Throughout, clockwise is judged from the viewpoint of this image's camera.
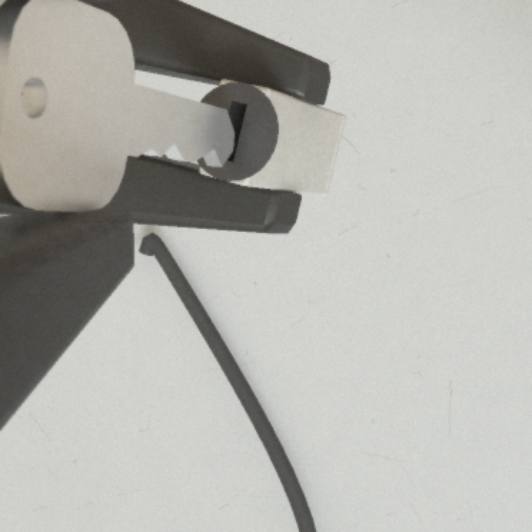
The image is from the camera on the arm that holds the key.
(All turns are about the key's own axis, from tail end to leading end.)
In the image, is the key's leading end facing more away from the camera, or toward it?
away

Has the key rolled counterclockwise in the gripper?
no
